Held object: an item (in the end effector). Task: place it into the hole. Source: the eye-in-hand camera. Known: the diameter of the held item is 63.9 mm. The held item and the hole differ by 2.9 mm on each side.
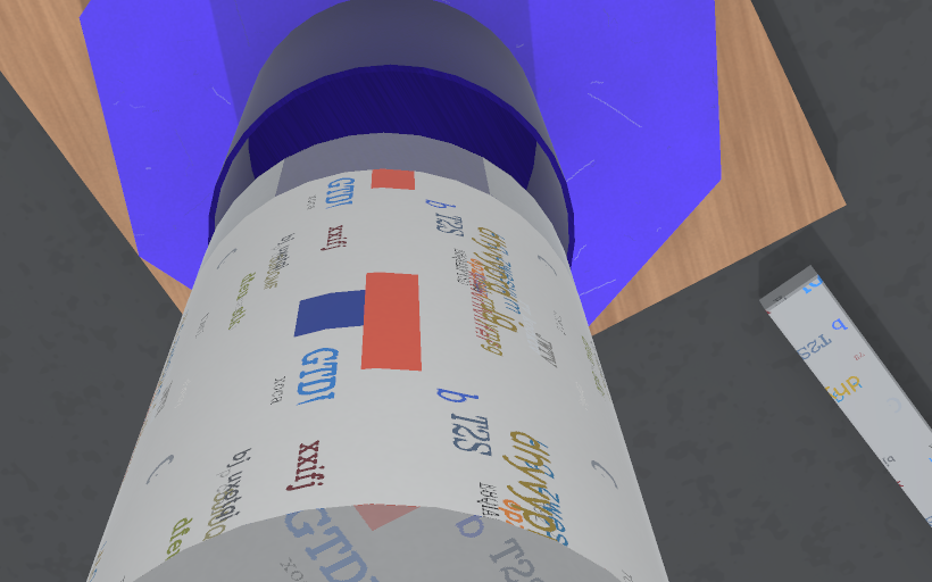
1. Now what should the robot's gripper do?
It's lined up and straight, so push it straight in.
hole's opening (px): (392, 243)
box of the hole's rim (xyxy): [214, 72, 567, 396]
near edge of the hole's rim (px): (394, 71)
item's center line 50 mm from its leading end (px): (383, 469)
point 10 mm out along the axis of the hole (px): (392, 264)
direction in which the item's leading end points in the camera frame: [-0.04, -0.40, 0.92]
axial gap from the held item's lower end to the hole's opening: 32 mm
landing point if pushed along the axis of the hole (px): (387, 234)
